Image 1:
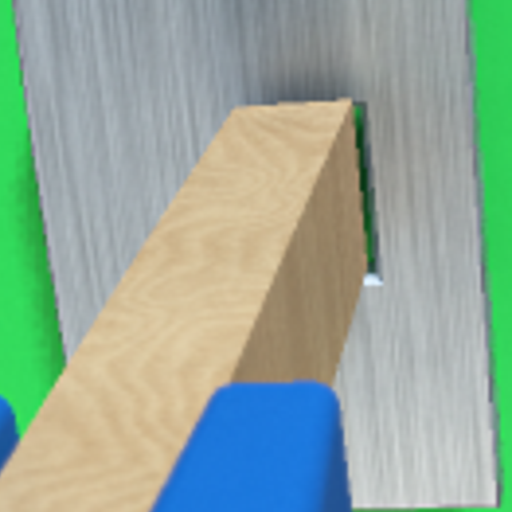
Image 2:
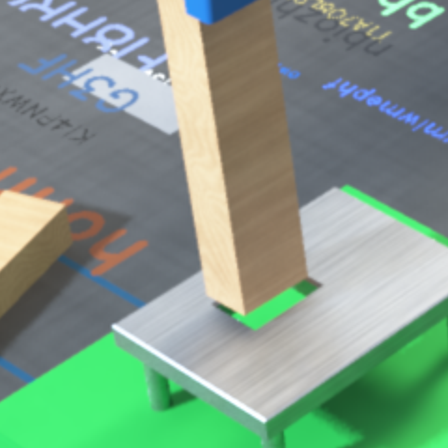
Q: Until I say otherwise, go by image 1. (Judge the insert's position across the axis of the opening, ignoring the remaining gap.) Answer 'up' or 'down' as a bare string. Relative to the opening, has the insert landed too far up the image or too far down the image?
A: up
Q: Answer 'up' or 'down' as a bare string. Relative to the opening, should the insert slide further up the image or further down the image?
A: down
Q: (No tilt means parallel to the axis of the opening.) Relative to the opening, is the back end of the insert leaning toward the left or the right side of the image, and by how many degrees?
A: Toward the right side, 2 degrees
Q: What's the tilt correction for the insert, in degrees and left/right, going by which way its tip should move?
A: 2° right
